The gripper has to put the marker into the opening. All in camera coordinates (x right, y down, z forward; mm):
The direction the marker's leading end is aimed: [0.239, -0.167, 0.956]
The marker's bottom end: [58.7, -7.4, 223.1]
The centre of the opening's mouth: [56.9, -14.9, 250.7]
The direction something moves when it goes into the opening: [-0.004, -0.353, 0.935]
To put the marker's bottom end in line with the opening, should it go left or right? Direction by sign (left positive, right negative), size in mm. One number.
1.6
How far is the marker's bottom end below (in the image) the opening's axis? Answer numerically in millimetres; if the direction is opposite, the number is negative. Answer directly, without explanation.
-2.7
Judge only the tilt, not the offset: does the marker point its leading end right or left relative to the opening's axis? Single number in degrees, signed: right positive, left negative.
14
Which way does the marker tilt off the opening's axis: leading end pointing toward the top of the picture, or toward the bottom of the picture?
Down
